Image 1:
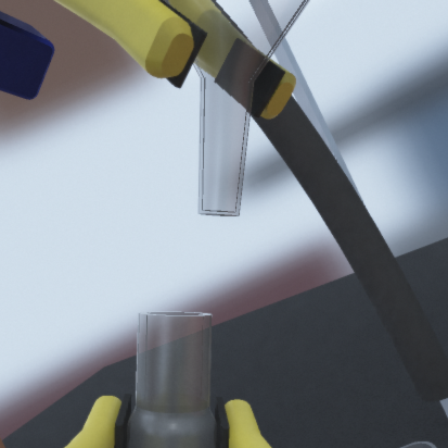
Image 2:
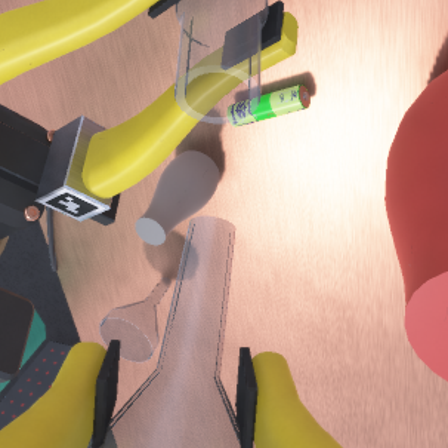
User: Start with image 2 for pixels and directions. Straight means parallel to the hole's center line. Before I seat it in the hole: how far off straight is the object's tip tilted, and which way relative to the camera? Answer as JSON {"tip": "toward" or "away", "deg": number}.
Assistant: {"tip": "toward", "deg": 9}

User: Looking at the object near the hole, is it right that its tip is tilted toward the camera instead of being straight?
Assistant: Yes

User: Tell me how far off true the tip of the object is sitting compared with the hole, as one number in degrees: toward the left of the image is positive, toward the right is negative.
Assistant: -6°

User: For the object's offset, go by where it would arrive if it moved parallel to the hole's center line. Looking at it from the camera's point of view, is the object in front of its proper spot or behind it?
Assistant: behind

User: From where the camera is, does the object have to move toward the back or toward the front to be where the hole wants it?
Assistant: front
